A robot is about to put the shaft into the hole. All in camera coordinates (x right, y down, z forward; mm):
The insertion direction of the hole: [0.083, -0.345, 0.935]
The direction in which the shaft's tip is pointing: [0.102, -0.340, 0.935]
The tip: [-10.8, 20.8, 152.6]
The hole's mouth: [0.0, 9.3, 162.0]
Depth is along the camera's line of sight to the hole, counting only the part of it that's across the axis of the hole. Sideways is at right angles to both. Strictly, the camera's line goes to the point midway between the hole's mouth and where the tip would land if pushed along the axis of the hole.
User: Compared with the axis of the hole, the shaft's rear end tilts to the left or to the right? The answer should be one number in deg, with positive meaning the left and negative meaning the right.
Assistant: +1
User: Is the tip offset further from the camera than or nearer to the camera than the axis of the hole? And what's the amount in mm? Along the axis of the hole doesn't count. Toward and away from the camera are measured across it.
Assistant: 10 mm further
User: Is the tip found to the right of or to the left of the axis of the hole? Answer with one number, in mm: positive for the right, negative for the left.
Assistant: -8
